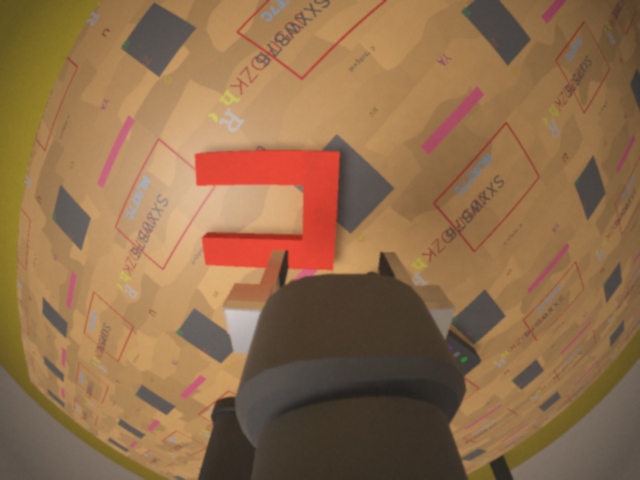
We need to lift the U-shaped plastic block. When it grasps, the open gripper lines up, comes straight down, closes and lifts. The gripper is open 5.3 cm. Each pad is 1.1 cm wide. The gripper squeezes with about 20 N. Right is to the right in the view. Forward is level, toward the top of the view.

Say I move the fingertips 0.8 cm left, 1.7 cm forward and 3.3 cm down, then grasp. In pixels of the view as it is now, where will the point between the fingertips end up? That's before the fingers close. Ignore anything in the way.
(319, 216)

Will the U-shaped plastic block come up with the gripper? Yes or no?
No
